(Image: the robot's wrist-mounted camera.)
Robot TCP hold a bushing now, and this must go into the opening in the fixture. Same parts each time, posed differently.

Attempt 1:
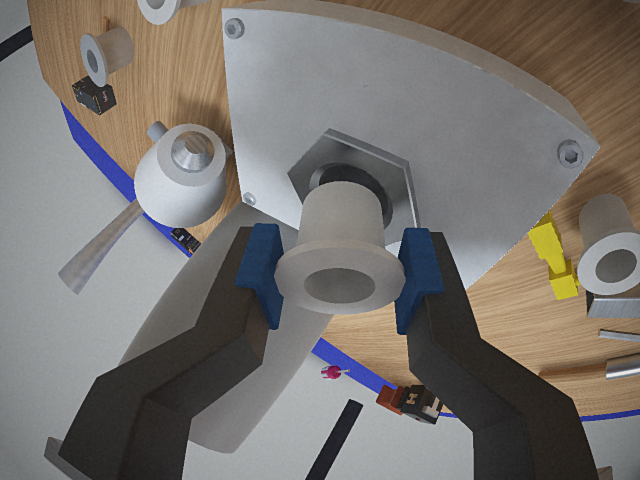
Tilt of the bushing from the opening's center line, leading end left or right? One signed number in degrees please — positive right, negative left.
-22
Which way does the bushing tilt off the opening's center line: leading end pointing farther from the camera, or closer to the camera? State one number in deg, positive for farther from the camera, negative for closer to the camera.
10
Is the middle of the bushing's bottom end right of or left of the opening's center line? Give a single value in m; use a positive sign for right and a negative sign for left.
-0.0001
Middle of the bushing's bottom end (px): [341, 212]
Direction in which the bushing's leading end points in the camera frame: [0.07, -0.77, 0.63]

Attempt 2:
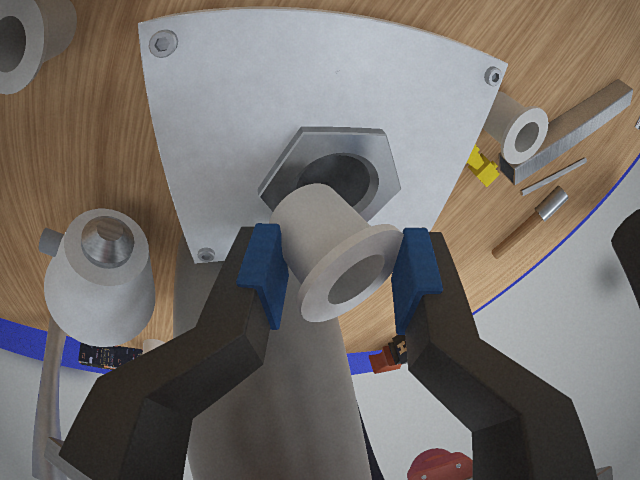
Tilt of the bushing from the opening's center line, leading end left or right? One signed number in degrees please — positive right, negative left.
-19
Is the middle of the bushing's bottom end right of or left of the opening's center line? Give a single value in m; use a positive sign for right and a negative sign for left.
-0.0104
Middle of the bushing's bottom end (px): [304, 217]
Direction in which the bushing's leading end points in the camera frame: [-0.53, -0.64, 0.55]

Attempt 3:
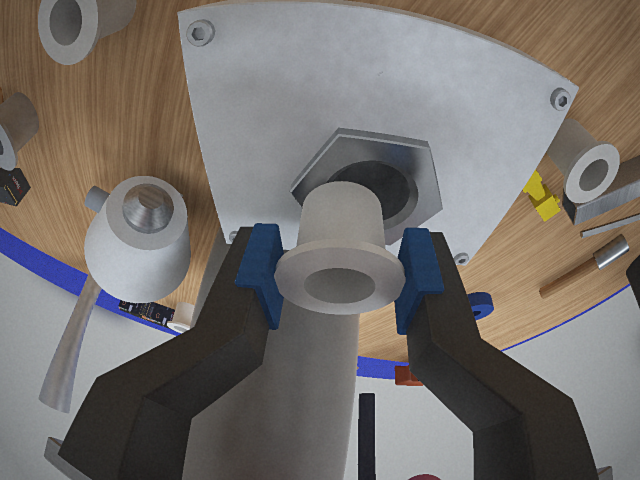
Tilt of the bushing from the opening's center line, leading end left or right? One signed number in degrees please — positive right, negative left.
0
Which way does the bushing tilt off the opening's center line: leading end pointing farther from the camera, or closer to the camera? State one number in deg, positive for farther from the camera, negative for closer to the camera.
1
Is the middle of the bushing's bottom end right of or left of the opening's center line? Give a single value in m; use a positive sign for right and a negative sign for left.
-0.0078
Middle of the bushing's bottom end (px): [341, 212]
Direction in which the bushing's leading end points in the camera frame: [0.07, -0.77, 0.63]

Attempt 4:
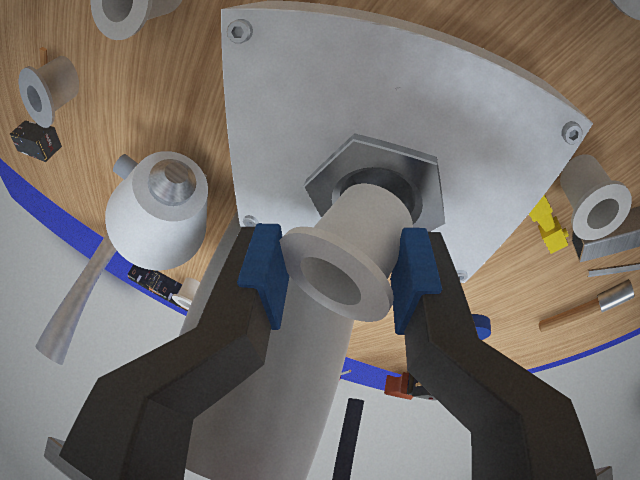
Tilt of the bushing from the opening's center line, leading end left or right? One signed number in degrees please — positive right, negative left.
20
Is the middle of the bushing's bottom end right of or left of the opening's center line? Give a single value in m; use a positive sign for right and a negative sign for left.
0.0000
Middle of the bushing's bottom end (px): [375, 217]
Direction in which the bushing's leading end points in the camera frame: [0.54, -0.66, 0.52]

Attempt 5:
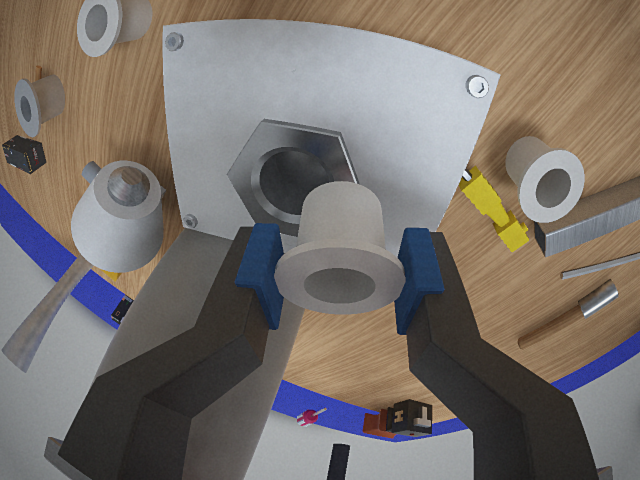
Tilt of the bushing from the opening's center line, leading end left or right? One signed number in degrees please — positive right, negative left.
-9
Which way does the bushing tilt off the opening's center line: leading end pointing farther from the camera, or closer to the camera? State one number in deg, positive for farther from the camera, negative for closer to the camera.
-8
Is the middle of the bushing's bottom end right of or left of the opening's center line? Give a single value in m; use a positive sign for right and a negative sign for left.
0.0156
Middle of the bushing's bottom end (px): [341, 212]
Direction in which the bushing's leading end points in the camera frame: [0.07, -0.77, 0.63]

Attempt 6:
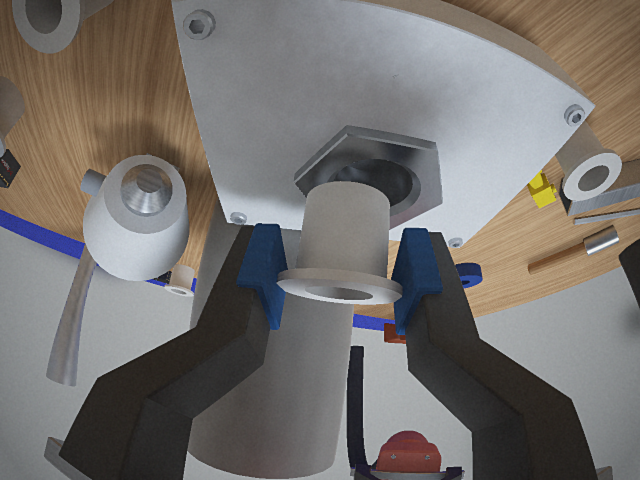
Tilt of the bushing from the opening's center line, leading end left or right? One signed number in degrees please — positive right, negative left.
5
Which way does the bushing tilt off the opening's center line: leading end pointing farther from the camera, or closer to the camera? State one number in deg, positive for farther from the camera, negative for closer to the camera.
-7
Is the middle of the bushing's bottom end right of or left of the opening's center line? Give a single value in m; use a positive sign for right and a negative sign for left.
-0.0068
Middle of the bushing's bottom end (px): [348, 204]
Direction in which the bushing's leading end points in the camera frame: [0.13, -0.93, 0.35]
